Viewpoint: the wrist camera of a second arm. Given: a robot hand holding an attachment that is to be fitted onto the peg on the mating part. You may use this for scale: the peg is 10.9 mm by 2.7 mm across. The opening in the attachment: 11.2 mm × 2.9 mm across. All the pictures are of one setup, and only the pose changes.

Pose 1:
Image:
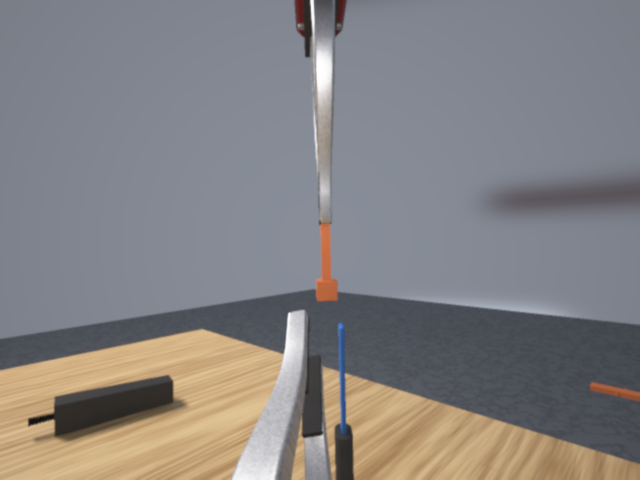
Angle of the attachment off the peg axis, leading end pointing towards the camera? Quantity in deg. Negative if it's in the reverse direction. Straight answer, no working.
2

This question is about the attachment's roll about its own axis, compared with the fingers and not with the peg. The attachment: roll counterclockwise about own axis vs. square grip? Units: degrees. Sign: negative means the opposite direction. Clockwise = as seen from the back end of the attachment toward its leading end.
0
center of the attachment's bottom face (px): (326, 299)
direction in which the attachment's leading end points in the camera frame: [0.02, 1.00, -0.04]
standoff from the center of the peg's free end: 16.7 mm

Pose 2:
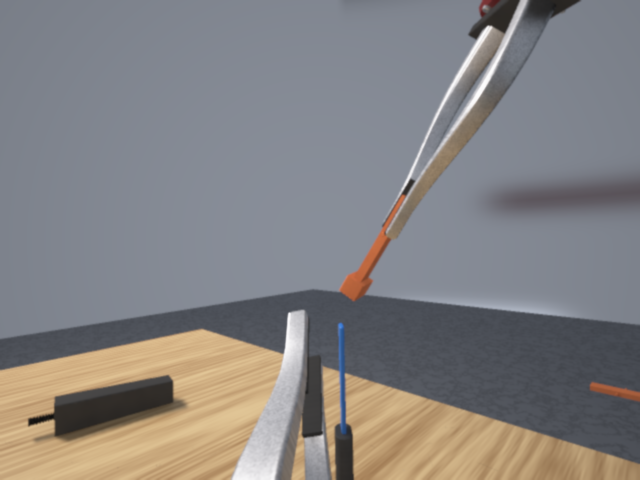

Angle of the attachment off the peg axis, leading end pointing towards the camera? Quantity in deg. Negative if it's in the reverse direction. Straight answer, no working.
-17

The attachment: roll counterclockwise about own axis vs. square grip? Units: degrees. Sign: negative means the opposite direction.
-24
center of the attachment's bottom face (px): (352, 292)
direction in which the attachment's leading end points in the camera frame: [-0.45, 0.85, 0.29]
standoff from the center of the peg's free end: 18.3 mm

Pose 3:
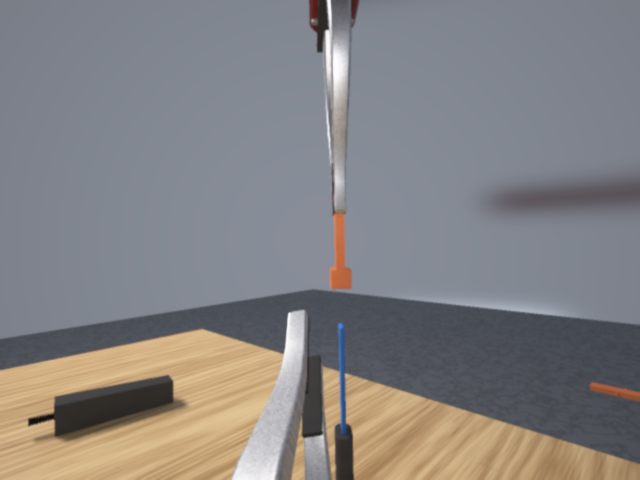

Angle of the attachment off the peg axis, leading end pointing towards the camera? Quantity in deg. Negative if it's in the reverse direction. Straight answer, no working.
0

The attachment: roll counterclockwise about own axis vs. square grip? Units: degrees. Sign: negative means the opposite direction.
0
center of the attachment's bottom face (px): (340, 286)
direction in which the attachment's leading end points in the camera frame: [0.02, 1.00, 0.00]
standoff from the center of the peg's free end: 22.6 mm
